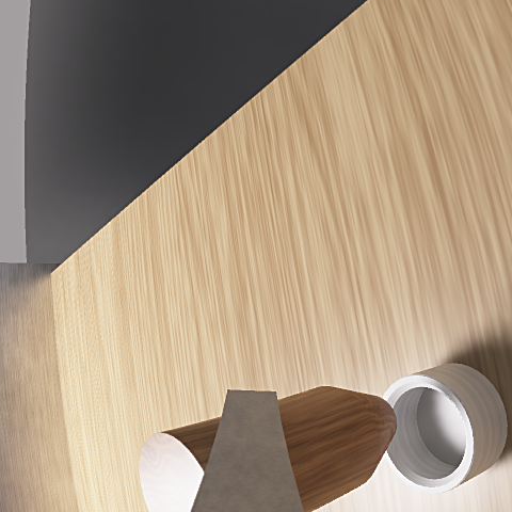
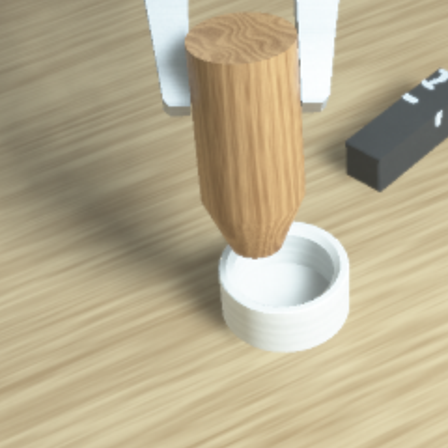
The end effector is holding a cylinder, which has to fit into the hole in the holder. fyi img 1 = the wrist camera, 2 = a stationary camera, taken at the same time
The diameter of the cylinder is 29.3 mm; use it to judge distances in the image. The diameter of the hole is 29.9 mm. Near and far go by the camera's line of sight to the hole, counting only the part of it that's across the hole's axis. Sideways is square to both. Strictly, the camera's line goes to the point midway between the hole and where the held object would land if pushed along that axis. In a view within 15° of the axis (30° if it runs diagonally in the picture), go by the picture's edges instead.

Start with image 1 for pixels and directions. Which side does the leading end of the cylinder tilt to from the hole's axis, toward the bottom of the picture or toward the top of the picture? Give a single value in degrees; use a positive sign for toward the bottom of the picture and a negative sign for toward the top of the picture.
-5
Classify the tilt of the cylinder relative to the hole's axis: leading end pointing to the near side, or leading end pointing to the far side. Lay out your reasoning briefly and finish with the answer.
If it were straight, the cylinder would be seen about 48° from end-on
It's seen about 42° from end-on
Its back end leans 48 - 42 = 6° to the near side, so its leading end points to the far side
So: far side
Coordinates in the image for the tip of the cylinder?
[375, 419]
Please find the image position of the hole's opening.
[421, 435]
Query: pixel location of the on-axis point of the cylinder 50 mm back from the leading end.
[236, 477]
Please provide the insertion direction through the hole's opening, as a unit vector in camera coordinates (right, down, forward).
[0.84, 0.09, 0.54]
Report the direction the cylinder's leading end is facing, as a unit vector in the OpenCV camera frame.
[0.75, 0.09, 0.65]
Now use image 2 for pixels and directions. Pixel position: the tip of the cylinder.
[256, 243]
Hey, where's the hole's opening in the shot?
[283, 265]
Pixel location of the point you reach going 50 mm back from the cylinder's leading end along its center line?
[244, 90]
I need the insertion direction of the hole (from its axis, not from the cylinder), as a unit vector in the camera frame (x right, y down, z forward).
[0.08, 0.75, 0.66]
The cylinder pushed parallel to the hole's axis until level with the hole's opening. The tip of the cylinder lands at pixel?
[259, 280]
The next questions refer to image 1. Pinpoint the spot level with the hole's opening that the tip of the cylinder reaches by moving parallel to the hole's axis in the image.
[411, 407]
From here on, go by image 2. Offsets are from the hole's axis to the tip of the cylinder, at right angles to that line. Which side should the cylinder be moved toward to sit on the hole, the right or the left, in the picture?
right
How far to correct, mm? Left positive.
-7.2 mm
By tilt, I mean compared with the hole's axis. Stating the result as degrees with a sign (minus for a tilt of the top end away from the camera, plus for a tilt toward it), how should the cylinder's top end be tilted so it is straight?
+8°
